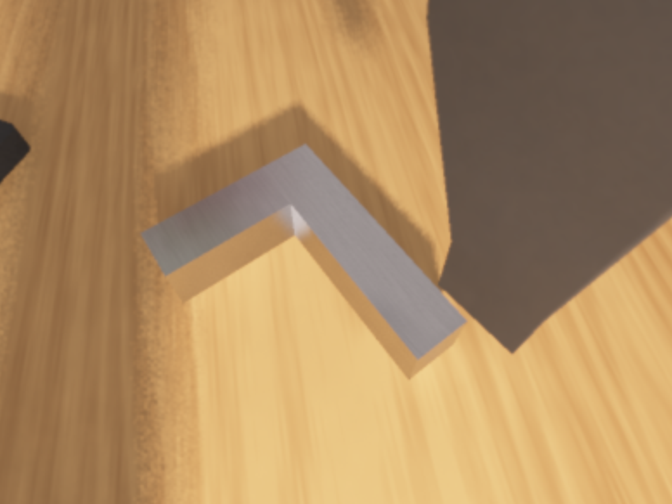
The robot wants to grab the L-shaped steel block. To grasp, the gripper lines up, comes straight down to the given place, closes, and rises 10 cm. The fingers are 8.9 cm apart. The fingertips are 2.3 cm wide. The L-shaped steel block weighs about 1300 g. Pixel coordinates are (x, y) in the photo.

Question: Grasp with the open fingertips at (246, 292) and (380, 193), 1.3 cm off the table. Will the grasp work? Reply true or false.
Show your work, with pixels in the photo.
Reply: Way in: clear.
The fingers overlap it by 1.9 cm from their tips.
Width at the pads: 2.8 cm
Once gripped, the pads press on it head-on.
Weight: about 1300 g
Center of mass: (306, 245), 1.6 cm horizontally from the middle of where it's gripped
The pads can hold that.
Answer: true
